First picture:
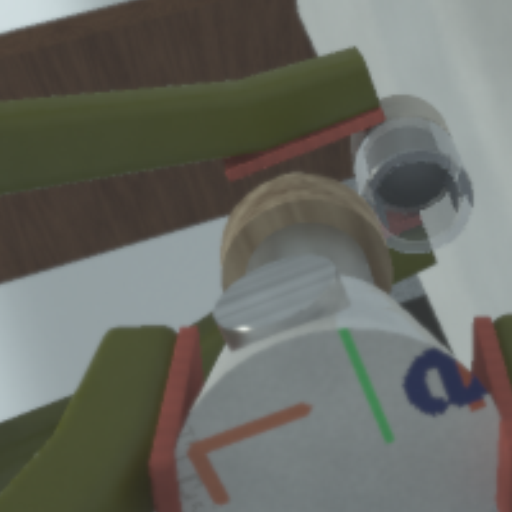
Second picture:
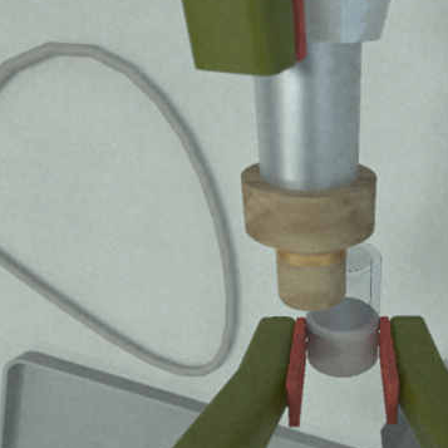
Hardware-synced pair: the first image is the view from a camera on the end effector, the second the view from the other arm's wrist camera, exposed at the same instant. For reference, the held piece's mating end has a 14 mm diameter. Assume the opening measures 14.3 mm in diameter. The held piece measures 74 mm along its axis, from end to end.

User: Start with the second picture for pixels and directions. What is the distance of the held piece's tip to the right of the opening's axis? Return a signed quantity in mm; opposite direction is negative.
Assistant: -6.9
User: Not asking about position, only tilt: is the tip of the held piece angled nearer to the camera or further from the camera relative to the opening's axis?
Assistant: Nearer
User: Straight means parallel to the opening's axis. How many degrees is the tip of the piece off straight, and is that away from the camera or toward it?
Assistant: 2.7°, toward the camera
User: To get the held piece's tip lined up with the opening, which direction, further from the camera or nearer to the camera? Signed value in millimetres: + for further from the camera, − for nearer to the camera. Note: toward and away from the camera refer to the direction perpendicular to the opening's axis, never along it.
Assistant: 19.3
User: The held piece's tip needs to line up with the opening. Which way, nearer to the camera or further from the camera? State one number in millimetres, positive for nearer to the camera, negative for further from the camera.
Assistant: -19.3
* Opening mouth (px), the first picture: (418, 203)
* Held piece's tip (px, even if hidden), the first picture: (296, 211)
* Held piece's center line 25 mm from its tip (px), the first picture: (308, 277)
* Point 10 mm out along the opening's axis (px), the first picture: (425, 226)
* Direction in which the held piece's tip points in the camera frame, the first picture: [-0.18, -0.48, 0.86]
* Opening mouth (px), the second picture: (342, 255)
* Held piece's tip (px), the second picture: (312, 295)
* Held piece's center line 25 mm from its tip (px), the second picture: (309, 177)
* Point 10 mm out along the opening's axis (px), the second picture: (342, 217)
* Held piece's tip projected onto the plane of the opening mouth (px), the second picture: (312, 299)
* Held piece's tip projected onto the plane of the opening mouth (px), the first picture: (295, 208)
